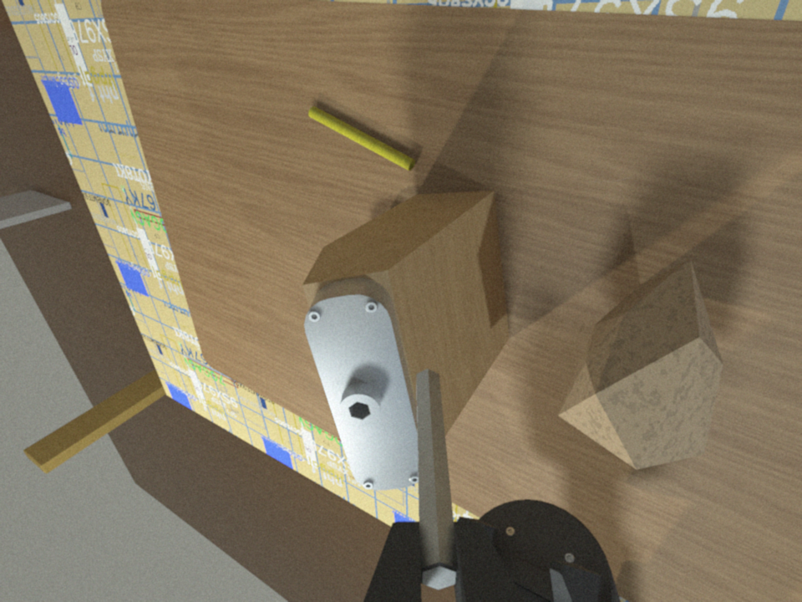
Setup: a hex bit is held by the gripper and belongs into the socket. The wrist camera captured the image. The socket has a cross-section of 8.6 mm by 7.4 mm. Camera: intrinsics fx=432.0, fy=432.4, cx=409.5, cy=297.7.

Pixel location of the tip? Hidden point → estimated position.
(427, 378)
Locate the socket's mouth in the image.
(359, 410)
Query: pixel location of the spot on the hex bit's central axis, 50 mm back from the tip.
(436, 531)
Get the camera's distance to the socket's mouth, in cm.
17.2 cm
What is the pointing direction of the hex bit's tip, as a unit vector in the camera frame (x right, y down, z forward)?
[0.00, -0.43, 0.90]
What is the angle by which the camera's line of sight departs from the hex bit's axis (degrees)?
36°
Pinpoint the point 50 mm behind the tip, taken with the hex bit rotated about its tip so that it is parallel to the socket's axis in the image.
(436, 531)
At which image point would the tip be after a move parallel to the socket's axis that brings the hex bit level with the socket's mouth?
(425, 338)
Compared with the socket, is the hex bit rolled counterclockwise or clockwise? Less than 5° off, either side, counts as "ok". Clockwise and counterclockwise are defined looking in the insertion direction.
clockwise
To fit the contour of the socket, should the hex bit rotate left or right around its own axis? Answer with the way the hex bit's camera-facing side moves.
left
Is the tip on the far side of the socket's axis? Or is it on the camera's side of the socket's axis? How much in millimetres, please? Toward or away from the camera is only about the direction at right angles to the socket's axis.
camera's side, 34 mm
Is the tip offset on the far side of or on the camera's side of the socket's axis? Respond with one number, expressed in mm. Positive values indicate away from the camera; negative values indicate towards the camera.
-34
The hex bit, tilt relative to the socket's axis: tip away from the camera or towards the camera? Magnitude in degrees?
0°
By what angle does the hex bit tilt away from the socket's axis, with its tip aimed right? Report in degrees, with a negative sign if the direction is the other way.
0
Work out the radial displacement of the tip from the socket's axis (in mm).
41 mm
